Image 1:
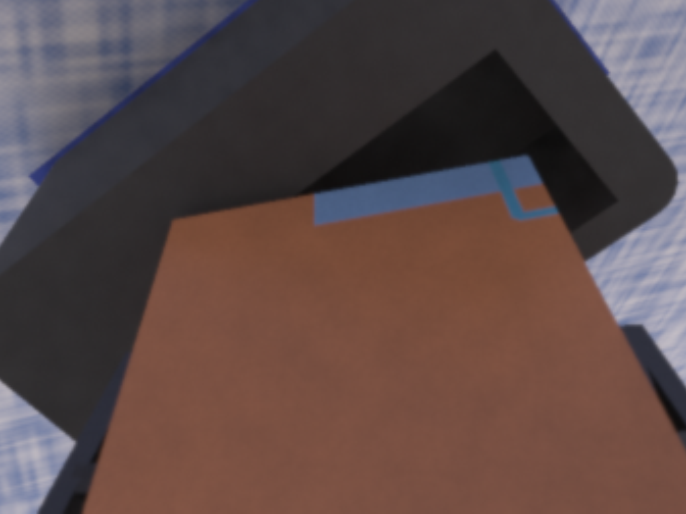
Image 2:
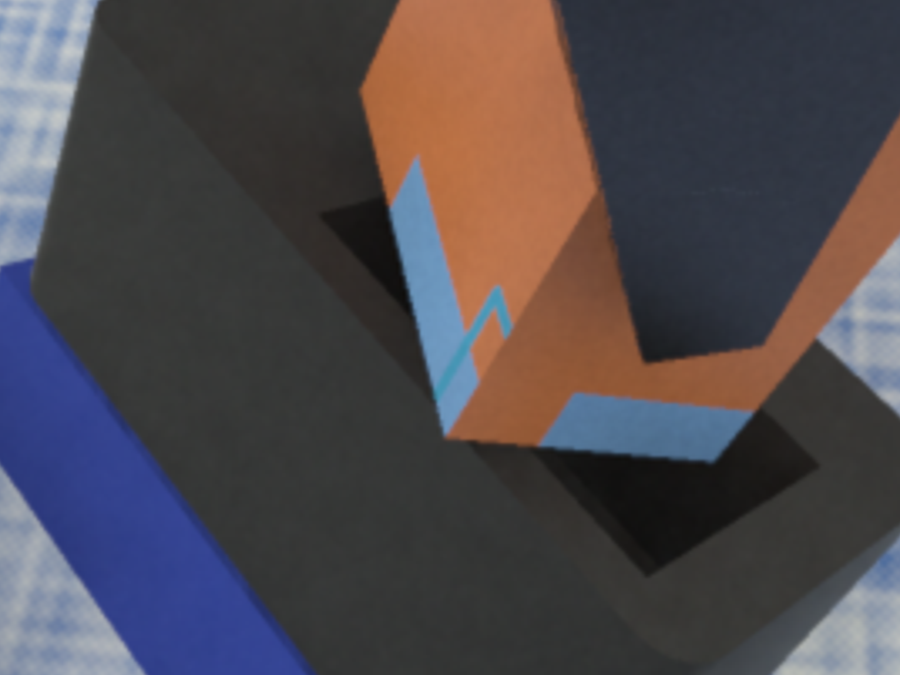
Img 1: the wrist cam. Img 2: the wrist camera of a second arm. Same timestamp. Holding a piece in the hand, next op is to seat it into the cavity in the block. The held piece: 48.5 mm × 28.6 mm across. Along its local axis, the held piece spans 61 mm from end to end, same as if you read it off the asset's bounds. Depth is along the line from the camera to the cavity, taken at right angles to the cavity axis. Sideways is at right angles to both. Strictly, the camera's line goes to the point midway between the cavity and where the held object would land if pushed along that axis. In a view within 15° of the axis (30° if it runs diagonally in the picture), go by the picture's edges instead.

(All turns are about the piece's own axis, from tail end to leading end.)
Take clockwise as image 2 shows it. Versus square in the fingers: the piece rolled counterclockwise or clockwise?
counterclockwise
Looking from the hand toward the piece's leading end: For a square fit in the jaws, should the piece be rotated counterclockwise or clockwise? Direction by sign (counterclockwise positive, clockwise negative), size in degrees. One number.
-7
